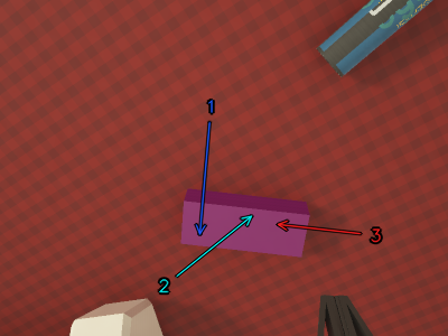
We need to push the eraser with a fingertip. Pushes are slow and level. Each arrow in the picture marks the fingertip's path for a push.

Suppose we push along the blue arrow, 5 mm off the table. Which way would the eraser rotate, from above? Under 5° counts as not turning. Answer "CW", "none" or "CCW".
CCW
